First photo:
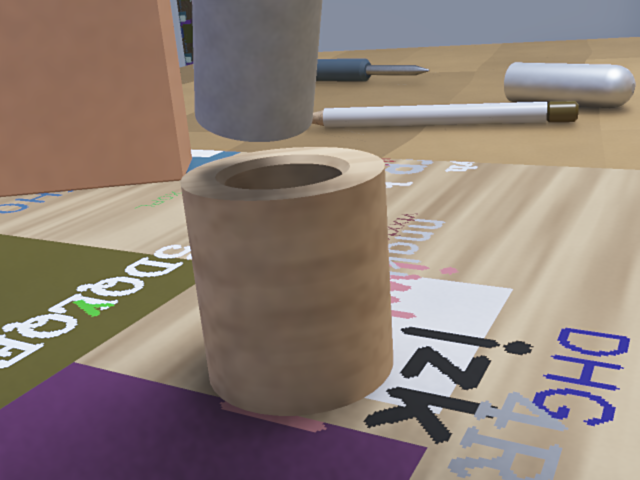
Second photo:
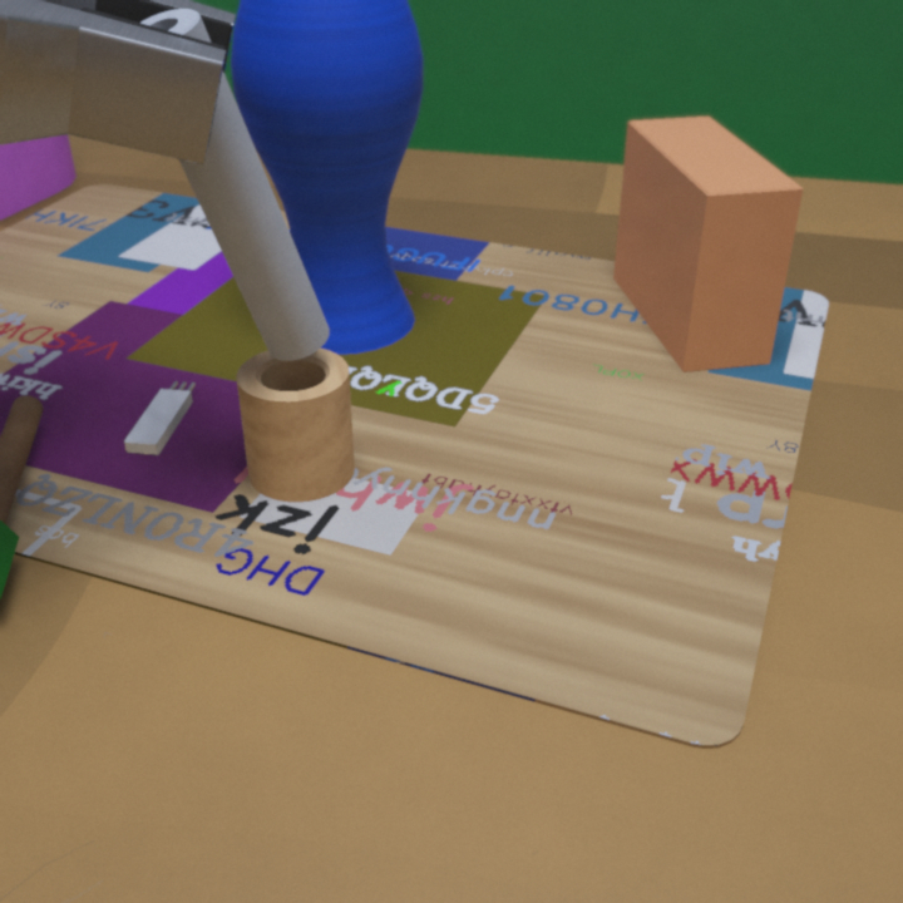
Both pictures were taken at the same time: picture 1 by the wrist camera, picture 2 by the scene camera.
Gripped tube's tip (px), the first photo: [254, 114]
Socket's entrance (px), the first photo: [282, 170]
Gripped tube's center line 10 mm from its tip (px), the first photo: [256, 39]
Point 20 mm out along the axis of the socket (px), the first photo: [267, 9]
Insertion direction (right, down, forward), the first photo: [0.08, 0.94, 0.34]
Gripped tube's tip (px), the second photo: [298, 339]
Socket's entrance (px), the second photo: [293, 372]
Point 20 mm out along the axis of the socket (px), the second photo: [285, 296]
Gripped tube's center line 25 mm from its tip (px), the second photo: [260, 253]
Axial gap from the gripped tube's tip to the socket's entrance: 7 mm
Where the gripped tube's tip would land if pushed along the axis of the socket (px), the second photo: [301, 365]
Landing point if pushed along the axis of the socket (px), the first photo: [260, 168]
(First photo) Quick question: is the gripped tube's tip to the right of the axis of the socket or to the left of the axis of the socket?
Left
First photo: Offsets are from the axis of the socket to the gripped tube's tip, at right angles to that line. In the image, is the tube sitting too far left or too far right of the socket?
Left
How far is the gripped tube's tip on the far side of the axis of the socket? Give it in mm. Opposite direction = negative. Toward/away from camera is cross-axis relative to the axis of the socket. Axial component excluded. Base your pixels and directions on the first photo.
2
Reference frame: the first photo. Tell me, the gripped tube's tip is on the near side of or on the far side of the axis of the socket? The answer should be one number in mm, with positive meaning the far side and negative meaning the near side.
2
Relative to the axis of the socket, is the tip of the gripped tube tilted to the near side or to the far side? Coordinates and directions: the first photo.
Far side
